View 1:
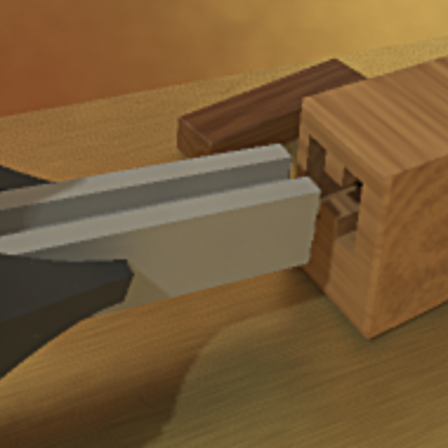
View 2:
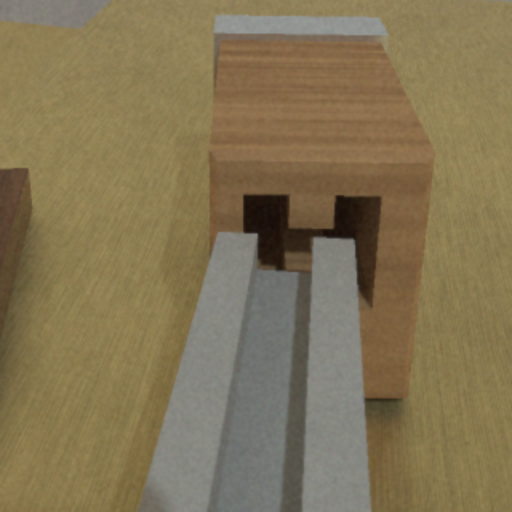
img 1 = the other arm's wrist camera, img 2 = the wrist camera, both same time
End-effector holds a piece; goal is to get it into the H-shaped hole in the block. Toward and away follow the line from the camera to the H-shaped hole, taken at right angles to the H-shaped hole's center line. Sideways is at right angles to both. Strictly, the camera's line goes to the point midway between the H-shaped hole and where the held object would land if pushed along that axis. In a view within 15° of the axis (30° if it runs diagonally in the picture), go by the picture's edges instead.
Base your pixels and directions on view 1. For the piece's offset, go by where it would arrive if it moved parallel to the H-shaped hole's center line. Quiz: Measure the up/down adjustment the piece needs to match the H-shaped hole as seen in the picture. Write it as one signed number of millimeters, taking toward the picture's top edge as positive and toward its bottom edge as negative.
-1.6 mm

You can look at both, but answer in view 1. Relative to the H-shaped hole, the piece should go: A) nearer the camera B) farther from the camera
A

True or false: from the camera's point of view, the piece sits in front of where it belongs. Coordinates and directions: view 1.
False

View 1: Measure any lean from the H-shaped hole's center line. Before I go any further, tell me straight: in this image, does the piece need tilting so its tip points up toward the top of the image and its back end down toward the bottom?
Yes

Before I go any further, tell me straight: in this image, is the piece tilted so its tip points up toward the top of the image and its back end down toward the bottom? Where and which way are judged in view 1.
No

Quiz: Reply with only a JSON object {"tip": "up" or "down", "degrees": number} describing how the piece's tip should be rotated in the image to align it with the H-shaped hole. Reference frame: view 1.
{"tip": "up", "degrees": 7}
